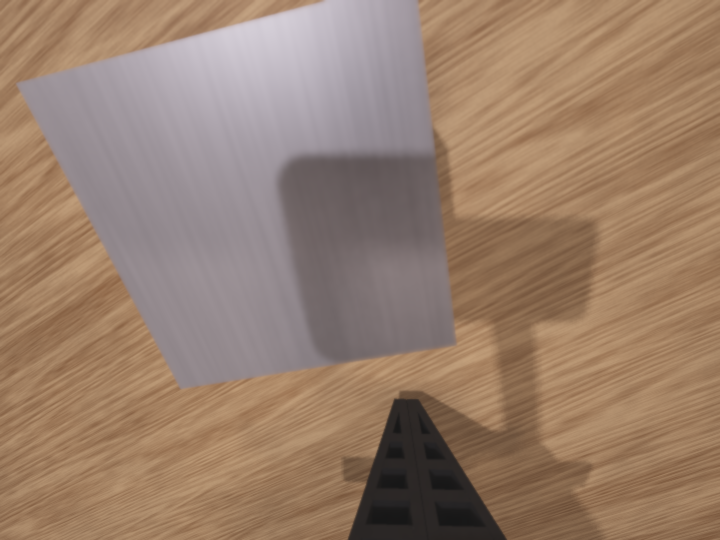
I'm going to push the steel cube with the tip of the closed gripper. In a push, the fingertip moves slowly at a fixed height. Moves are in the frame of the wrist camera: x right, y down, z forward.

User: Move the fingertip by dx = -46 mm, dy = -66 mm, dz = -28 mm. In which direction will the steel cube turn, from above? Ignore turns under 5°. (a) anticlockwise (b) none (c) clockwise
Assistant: c

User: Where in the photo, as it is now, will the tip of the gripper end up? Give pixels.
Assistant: [271, 247]

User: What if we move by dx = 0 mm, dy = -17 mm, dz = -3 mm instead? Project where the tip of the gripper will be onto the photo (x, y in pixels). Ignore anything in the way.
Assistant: [405, 375]

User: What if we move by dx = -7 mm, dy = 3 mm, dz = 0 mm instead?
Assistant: [386, 423]
